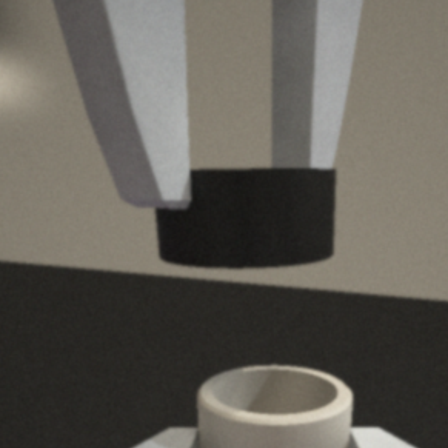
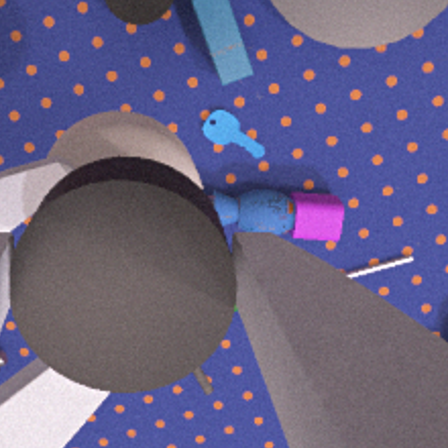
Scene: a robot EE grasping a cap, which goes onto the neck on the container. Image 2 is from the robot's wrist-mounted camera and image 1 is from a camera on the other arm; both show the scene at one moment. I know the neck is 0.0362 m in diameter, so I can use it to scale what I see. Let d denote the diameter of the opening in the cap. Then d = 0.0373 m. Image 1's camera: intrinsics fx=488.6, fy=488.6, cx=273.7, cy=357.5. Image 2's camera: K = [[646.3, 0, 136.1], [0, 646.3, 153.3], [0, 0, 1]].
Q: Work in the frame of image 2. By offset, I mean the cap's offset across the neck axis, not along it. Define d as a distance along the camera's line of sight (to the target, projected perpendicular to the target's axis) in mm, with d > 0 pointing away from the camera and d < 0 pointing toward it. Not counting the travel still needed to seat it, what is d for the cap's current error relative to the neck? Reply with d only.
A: -10
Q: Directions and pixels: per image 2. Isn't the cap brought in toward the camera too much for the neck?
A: Yes
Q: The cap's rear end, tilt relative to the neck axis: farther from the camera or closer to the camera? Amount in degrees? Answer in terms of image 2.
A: 0.4 degrees farther
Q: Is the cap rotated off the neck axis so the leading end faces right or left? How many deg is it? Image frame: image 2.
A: 3.0 degrees right
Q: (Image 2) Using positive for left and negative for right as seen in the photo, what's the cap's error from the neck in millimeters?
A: -2 mm
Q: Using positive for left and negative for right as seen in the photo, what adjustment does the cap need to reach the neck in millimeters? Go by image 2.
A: +2 mm
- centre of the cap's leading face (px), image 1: x=247, y=254
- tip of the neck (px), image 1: x=275, y=389
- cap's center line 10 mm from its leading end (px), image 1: x=245, y=209
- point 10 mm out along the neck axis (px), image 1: x=275, y=348
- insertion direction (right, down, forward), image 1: [-0.01, 0.95, 0.30]
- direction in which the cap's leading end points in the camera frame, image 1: [0.01, 0.94, 0.34]
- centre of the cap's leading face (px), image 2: x=126, y=252
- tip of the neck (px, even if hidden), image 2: x=117, y=247
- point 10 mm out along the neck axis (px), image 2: x=116, y=262
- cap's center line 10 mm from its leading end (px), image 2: x=124, y=271
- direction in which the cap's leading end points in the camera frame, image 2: [0.03, -0.22, 0.97]
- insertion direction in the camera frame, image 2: [-0.02, -0.22, 0.98]
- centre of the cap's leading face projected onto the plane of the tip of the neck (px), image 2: x=126, y=207
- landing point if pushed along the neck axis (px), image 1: x=247, y=377
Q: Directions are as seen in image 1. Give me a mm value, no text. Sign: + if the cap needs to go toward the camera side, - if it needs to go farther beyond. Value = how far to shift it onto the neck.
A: 8
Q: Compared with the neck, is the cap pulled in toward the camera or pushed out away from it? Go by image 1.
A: Pushed out
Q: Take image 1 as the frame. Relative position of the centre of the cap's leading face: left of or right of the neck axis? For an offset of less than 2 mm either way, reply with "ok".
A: left
